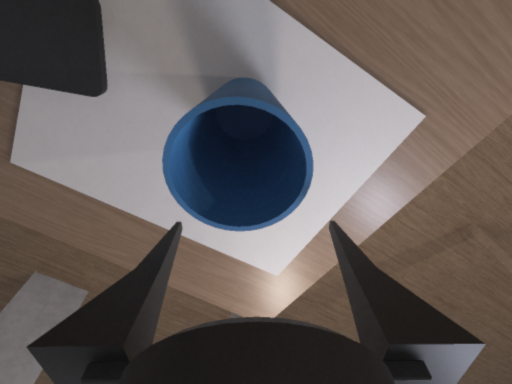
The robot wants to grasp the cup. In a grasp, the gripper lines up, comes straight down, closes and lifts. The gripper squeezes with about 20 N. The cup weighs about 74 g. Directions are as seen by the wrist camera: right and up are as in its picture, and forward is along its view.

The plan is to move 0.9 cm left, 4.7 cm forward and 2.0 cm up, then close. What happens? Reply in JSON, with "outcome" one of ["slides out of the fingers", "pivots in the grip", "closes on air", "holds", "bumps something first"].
{"outcome": "slides out of the fingers"}

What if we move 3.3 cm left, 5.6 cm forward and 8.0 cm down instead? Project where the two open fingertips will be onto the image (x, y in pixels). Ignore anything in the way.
[156, 322] and [266, 321]

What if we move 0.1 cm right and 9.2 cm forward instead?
[210, 212] and [303, 212]

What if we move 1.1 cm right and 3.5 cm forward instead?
[211, 218] and [331, 218]

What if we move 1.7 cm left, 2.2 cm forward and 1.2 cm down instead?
[164, 239] and [294, 238]

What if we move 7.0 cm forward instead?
[204, 214] and [306, 214]

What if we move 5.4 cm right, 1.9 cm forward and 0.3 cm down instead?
[276, 225] and [407, 225]

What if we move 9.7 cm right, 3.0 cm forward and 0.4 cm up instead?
[340, 212] and [463, 212]
